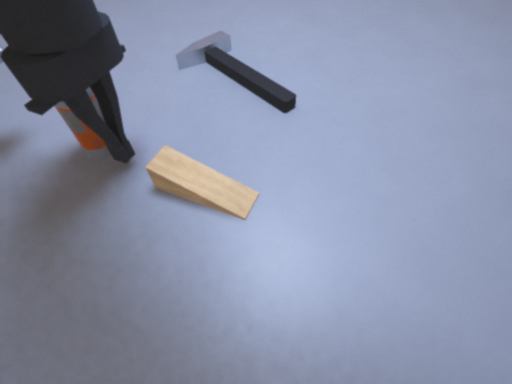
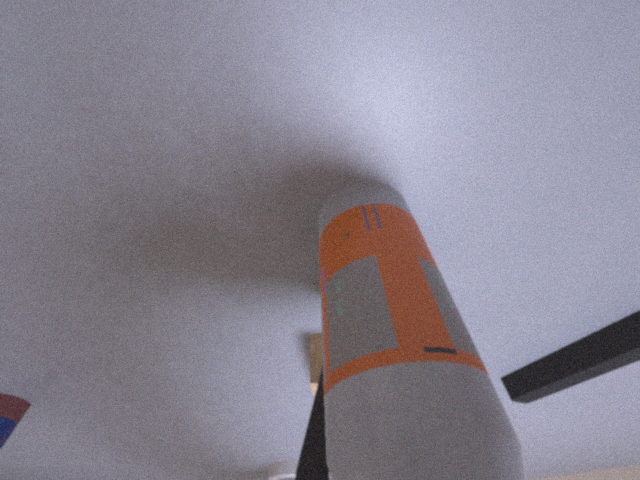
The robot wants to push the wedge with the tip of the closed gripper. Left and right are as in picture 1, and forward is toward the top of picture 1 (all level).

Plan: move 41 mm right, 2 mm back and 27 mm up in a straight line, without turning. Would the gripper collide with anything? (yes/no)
no
